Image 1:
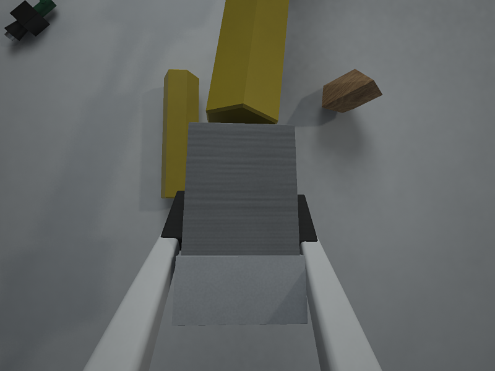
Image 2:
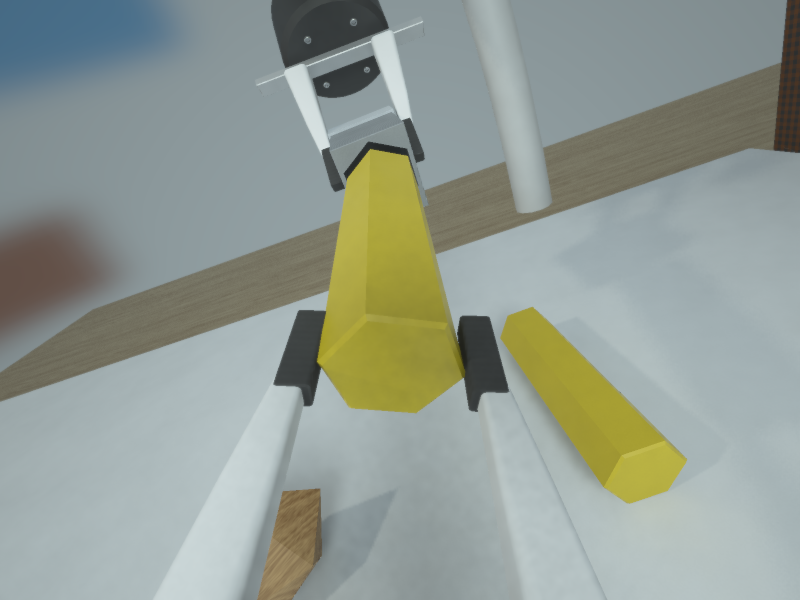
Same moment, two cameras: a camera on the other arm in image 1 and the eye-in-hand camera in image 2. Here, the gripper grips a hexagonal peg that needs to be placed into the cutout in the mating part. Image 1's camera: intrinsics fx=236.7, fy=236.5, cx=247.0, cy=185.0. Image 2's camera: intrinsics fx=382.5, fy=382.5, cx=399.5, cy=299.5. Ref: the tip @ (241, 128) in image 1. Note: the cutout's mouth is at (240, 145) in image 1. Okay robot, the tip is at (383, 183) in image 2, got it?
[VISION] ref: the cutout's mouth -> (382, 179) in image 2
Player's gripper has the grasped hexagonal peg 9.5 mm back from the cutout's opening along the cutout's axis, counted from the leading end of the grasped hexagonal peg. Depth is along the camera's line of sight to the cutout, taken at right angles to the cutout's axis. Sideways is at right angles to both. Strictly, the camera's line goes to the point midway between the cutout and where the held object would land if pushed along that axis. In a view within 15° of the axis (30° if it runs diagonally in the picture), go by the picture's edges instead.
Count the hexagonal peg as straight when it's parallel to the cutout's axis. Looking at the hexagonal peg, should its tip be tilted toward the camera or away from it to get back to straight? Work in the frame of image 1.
away
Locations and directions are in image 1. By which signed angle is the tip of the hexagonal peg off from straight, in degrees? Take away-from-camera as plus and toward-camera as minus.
-3°
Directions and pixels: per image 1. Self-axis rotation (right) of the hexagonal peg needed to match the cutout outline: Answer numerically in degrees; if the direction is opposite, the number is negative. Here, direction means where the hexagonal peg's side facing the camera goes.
-1
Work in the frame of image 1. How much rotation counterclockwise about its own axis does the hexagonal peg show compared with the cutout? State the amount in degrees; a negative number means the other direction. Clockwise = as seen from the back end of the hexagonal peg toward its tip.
1
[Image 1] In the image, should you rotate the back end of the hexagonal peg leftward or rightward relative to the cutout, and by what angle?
Leftward, 6°
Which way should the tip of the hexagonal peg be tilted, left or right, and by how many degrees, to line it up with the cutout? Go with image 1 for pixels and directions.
Right, 6 degrees
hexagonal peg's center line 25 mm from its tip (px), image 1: (246, 87)
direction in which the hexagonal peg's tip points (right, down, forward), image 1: [-0.11, 0.96, -0.26]
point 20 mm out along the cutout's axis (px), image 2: (385, 189)
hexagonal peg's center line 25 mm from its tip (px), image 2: (384, 200)
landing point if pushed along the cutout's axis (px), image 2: (381, 179)
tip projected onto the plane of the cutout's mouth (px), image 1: (240, 145)
